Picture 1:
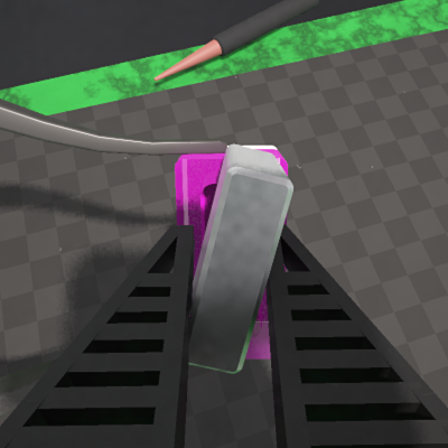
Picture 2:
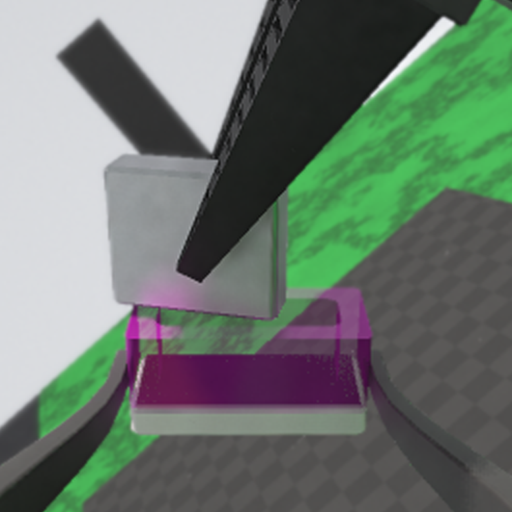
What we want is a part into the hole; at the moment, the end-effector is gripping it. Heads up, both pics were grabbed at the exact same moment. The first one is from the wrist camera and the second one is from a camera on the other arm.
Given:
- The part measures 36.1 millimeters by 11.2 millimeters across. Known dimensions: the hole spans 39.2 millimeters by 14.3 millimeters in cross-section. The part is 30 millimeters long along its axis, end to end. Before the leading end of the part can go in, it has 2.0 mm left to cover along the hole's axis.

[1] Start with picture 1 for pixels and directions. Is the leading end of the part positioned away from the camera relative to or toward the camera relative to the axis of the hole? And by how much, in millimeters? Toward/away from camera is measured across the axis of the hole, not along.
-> Toward, 10 mm
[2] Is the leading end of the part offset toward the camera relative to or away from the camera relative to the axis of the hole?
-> Toward
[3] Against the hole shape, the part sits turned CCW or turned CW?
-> CW
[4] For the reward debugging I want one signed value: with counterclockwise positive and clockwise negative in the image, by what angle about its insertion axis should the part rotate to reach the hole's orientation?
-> 14.6°
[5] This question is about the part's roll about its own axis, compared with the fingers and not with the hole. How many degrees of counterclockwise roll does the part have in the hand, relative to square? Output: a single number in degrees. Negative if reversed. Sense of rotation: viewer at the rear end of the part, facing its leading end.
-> -14.6
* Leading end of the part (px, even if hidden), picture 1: (232, 224)
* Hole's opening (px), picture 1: (232, 264)
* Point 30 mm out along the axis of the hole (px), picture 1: (234, 328)
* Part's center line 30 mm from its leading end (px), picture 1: (234, 277)
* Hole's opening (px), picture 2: (248, 311)
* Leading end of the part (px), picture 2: (199, 303)
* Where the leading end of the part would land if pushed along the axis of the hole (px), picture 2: (199, 311)
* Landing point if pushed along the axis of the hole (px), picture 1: (232, 221)
